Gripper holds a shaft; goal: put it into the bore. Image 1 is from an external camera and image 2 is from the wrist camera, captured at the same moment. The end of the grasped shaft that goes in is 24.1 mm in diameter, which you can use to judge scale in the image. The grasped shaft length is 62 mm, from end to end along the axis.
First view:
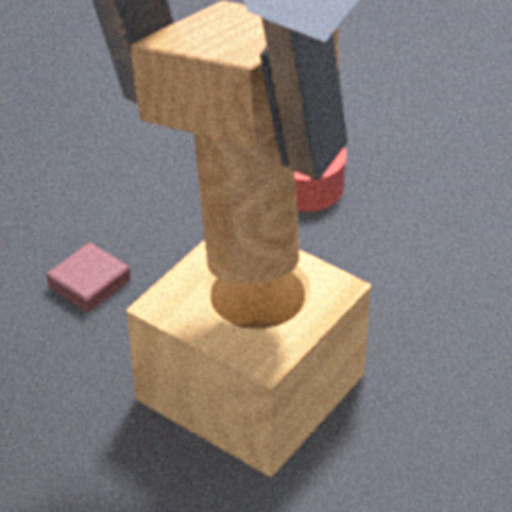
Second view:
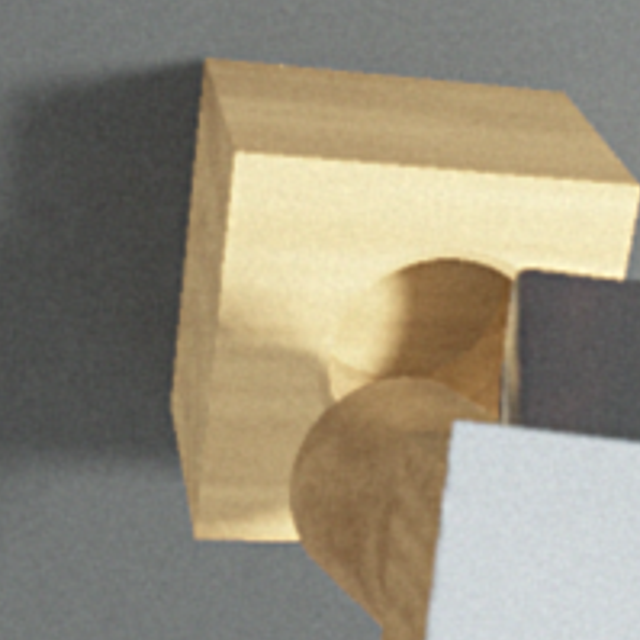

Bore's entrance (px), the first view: [257, 290]
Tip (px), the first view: [253, 260]
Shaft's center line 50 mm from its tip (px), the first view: [238, 78]
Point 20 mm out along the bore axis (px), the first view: [257, 236]
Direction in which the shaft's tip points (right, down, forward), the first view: [0.07, 0.87, 0.49]
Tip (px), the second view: [395, 484]
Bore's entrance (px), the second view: [443, 367]
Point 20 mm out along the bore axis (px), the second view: [478, 443]
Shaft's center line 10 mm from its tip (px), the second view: [429, 511]
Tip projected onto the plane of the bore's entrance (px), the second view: [364, 402]
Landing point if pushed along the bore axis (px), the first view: [253, 316]
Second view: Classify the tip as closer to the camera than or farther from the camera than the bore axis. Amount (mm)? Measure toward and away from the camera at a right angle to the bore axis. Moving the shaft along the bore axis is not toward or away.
0 mm
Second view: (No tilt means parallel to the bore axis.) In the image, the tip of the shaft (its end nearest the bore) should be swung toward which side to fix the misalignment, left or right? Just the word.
right
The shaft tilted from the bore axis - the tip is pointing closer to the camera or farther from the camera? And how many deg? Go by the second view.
Farther, 6 deg
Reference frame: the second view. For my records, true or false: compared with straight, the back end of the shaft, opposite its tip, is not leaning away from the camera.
True
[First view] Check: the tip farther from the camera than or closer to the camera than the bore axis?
Closer
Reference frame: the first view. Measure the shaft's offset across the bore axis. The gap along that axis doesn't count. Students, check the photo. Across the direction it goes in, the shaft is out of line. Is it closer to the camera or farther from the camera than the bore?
Closer
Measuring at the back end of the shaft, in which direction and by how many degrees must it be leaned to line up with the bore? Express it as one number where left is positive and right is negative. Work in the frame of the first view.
-4°
